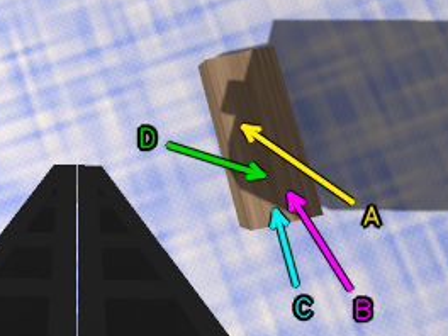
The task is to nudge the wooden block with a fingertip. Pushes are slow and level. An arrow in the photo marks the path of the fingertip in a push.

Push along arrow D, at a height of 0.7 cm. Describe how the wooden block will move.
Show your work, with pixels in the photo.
The push goes from [168, 145] to [263, 175].
In the photo, it goes mostly right.
The center of mass is at [256, 136].
The push's line passes below the center of mass.
Pushing right, below the center of mass, turns it counterclockwise.
Answer: It slides, and turns counterclockwise by about 30° (seen from above).
